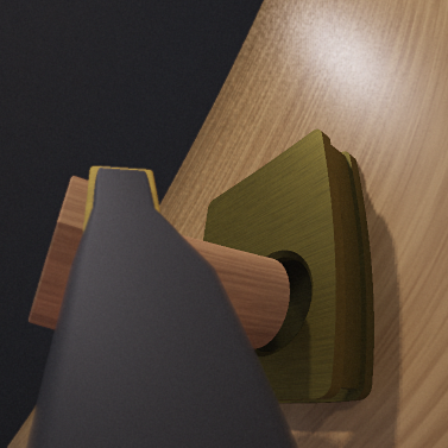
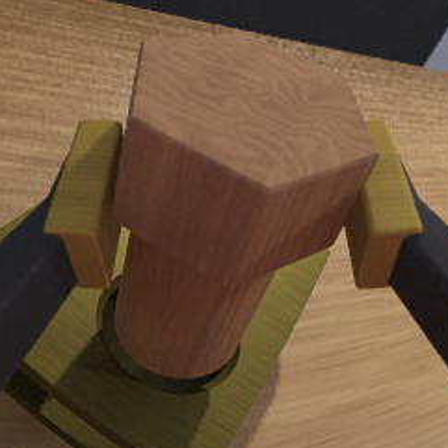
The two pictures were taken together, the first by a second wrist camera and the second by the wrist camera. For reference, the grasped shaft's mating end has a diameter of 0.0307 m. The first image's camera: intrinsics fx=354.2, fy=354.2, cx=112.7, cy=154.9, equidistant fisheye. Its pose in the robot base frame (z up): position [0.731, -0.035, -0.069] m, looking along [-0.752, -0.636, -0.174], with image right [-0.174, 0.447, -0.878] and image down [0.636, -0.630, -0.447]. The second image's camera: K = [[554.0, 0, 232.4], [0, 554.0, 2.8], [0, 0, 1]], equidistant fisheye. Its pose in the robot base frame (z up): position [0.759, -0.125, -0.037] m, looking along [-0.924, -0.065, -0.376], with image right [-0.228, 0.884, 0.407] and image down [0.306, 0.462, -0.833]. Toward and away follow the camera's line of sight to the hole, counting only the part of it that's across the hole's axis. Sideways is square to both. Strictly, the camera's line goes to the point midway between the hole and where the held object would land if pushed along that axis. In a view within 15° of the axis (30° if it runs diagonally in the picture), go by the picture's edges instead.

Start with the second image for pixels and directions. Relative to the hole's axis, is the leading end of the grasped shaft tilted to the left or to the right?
Right

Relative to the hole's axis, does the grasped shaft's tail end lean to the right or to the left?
Left

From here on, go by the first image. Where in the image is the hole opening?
x=269, y=302

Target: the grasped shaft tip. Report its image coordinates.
x=259, y=303

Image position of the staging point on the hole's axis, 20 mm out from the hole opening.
x=226, y=286

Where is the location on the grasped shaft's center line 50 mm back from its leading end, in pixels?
x=115, y=271

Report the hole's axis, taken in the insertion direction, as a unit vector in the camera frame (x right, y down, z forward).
[0.88, 0.45, 0.17]

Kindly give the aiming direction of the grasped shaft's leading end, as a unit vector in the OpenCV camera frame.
[0.95, 0.31, 0.09]

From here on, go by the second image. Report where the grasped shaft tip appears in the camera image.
x=177, y=324

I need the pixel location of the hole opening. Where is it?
x=170, y=327

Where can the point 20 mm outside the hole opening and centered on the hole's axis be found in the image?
x=200, y=286

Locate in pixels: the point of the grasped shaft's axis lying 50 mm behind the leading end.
x=225, y=182

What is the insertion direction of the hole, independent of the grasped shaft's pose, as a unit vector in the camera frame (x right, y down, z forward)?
[-0.41, 0.83, 0.38]

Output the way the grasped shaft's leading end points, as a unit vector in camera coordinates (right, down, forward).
[-0.24, 0.89, 0.40]

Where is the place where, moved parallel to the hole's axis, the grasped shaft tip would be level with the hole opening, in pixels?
x=170, y=333

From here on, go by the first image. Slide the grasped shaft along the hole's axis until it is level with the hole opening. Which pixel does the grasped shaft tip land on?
x=270, y=307

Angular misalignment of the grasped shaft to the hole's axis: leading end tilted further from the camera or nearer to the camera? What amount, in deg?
Nearer, 7°

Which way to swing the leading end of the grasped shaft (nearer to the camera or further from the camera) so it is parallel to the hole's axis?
Further
